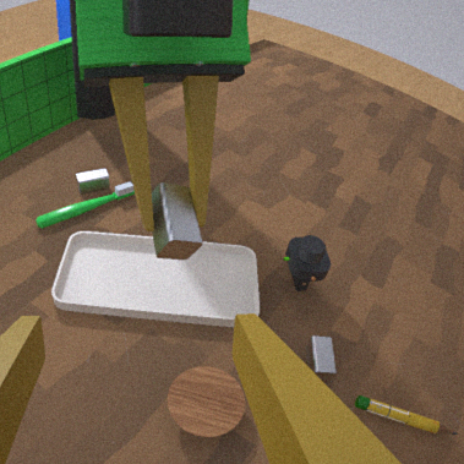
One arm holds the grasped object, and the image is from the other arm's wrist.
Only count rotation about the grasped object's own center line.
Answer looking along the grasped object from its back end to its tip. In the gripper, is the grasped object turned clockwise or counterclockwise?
counterclockwise

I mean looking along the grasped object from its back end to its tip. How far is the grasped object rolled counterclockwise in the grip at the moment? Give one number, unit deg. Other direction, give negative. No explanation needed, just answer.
20.6

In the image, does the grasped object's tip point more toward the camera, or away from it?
toward

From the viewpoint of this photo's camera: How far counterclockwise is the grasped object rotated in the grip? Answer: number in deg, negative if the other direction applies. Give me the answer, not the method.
-20.6
